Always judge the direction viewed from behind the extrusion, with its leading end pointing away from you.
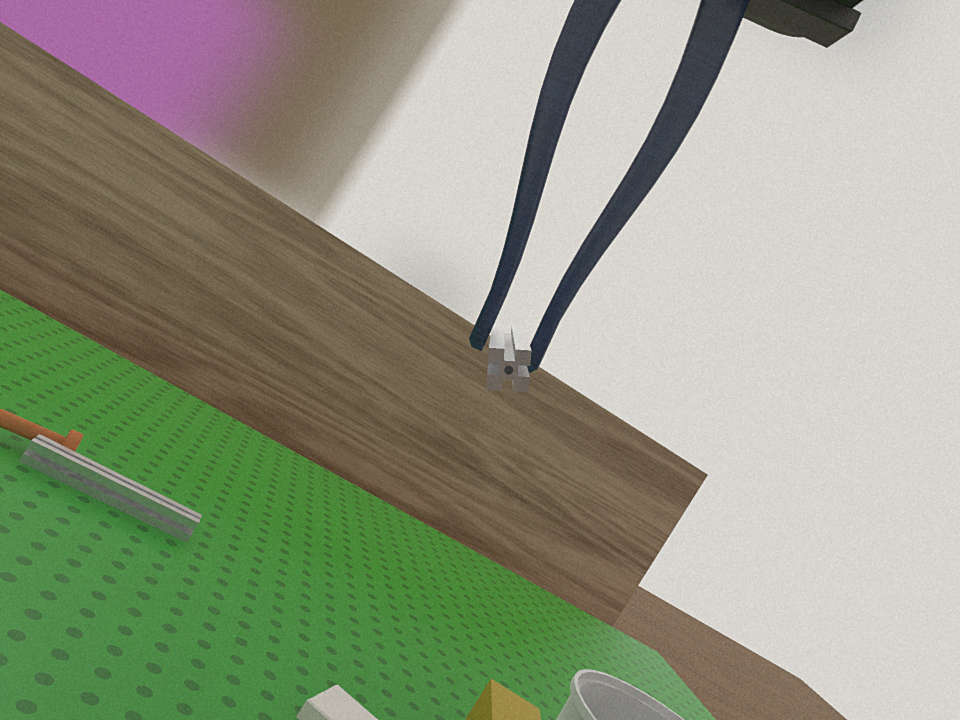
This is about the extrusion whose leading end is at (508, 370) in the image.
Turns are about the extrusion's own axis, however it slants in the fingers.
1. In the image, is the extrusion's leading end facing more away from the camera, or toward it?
Toward

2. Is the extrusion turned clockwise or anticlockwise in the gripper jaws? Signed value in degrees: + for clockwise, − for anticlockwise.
20.6
